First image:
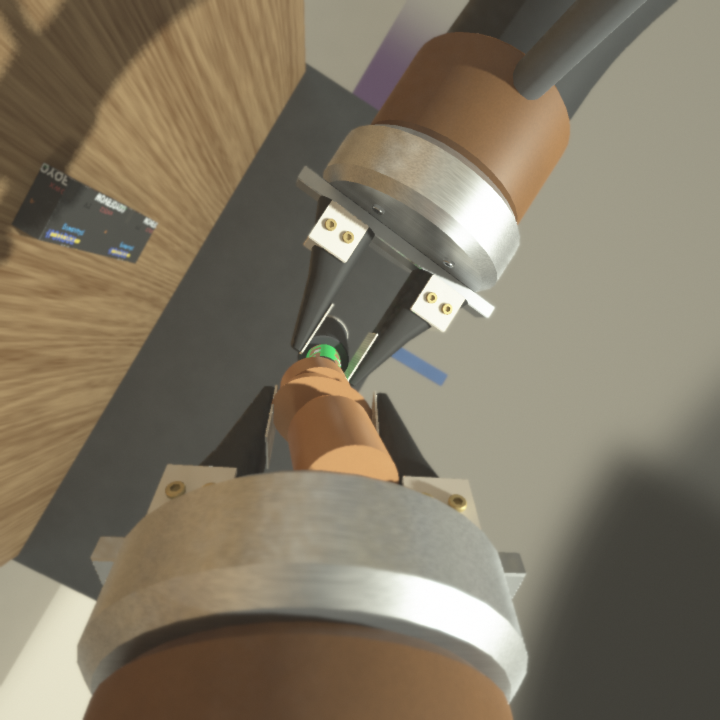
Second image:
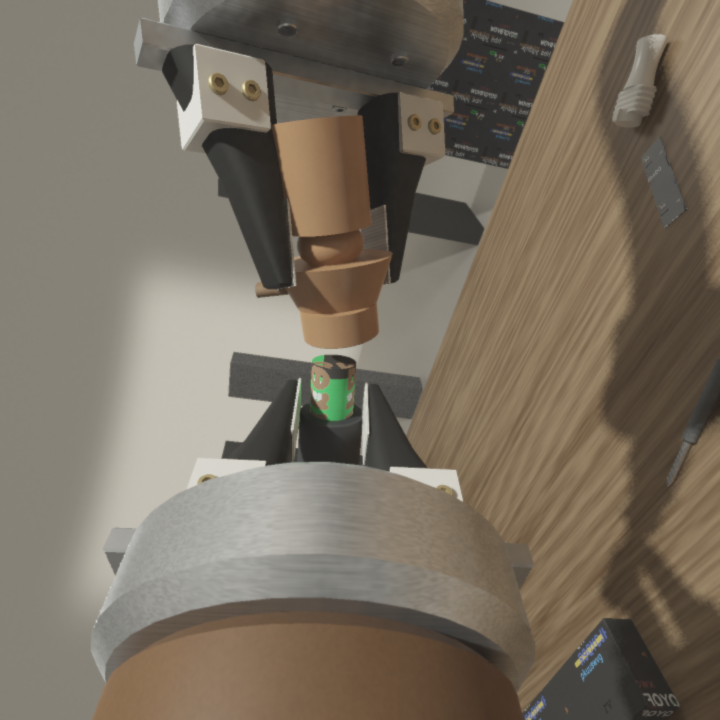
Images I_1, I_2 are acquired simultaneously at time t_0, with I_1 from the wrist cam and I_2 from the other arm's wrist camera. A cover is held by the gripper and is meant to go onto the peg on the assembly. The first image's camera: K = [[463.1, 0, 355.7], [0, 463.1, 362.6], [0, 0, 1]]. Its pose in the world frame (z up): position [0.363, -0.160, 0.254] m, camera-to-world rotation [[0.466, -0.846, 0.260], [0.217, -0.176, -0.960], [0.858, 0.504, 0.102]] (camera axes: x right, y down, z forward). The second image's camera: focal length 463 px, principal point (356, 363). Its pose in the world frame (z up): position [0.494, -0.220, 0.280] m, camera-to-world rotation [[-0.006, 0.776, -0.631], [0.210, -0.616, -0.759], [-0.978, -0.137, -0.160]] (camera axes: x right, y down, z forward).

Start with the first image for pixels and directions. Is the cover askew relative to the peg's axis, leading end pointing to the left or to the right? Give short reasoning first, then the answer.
Leading end at (313, 387)
50 mm back along its center line: (340, 463)
If it were straight, that would be at (303, 463)
The difference has a component of 36.7 px to the right
At about 3.71 px/mm, that's 36.7 / 3.71 = 9.9 mm
Its rear end leans asin(9.9 / 50) = 11° that way, so its leading end points to the left
So: Left

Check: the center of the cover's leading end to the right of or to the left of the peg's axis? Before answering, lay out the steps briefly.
Leading end at (313, 387), peg at (321, 376)
Gap along the axis ≈ 8.7 mm
Pushed straight on, it lands at (314, 378)
Its miss has a component of 6.7 px to the left
Scale that way ≈ 2.6 px/mm
Offset = 6.7 / 2.6 = 2.6 mm
So: Left

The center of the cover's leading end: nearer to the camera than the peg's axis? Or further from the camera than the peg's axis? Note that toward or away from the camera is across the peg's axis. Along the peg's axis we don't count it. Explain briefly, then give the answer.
The first image: leading end at (313, 387), peg at (321, 376)
The second image: leading end at (341, 334), peg at (334, 361)
Let g be the gap along the axis, d the offset away from the first image's camera, and s the offset to the right in the first image
s ≈ -2.6 mm
In the first image it looks 4.2 mm out along the axis: 0.38 g + 0.92 d + 0.02 s = 4.2
In the second image it looks 8.9 mm out along the axis: 0.95 g + 0.29 d - 0.15 s = 8.9
Solving: g = 8.6 mm, d = 1.1 mm
So: Further
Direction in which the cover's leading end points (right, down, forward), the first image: [-0.23, -0.37, 0.90]
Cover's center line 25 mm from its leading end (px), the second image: (331, 257)
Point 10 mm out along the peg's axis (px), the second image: (336, 331)
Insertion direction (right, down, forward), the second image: [-0.07, 0.94, 0.33]
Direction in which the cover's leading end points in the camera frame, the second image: [0.10, 0.90, 0.42]
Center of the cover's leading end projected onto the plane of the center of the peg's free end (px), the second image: (339, 359)

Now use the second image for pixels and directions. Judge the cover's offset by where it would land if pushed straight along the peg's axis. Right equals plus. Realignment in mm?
-1.8 mm

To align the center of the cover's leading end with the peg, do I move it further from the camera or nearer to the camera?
Nearer

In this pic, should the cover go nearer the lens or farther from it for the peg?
Nearer

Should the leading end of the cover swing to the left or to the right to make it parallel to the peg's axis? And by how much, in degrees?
10° left

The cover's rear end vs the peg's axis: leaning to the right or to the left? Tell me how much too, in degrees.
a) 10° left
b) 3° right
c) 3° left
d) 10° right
a
